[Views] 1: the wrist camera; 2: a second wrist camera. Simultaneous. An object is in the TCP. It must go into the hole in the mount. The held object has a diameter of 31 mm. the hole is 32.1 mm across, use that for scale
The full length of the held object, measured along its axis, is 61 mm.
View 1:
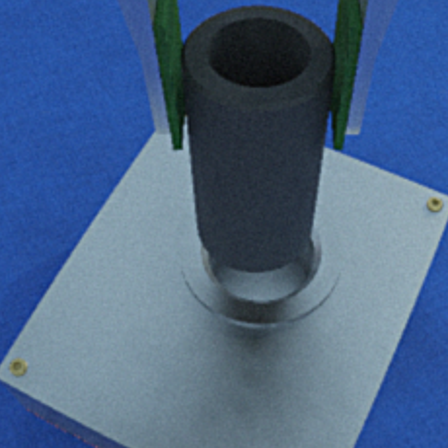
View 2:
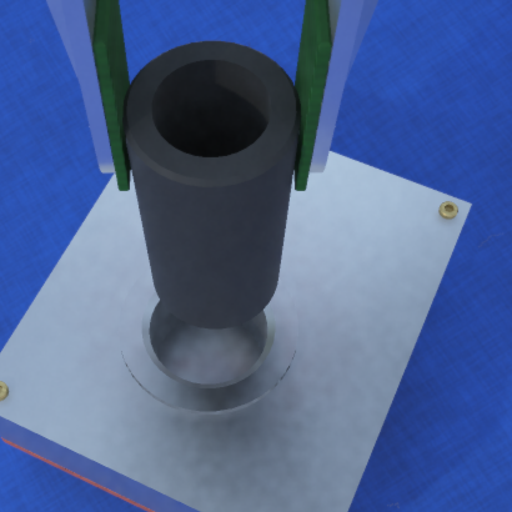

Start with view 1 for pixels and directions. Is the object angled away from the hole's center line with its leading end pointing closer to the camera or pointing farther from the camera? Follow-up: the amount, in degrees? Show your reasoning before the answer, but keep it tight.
Leading end at (254, 222)
50 mm back along its center line: (257, 90)
If it were straight, that would be at (255, 96)
The difference has a component of 5.6 px farther from the camera
At about 3.53 px/mm, that's 5.6 / 3.53 = 1.6 mm
Its back end leans asin(1.6 / 50) = 2° that way, so its leading end points closer to the camera
Final answer: Closer, 2 degrees

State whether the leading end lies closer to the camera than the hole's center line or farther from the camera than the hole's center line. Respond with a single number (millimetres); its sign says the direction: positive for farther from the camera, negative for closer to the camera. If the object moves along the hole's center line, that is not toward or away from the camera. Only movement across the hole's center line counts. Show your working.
View 1: leading end at (254, 222), hole at (261, 249)
View 2: leading end at (215, 270), hole at (208, 325)
Let g be the gap along the axis, d the offset away from view 1's camera, and s the offset to the right in view 1
s ≈ -2.0 mm
In view 1 it looks 7.1 mm out along the axis: 0.49 g + 0.87 d + 0.01 s = 7.1
In view 2 it looks 13.4 mm out along the axis: 0.42 g - 0.91 d + 0.04 s = 13.4
Solving: g = 22.4 mm, d = -4.5 mm
Final answer: -4.5

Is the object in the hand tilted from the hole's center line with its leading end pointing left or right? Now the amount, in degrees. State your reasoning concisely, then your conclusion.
Leading end at (254, 222)
50 mm back along its center line: (257, 90)
If it were straight, that would be at (255, 96)
The difference has a component of 2.0 px right
At about 4.8 px/mm, that's 2.0 / 4.8 = 0.4 mm
Its back end leans asin(0.4 / 50) = 0° that way
Final answer: 0 degrees
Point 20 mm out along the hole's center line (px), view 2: (207, 291)
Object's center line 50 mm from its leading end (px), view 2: (212, 147)
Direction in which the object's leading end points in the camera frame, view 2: [0.02, 0.38, 0.93]
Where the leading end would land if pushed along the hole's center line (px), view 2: (215, 310)
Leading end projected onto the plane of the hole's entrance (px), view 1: (254, 262)
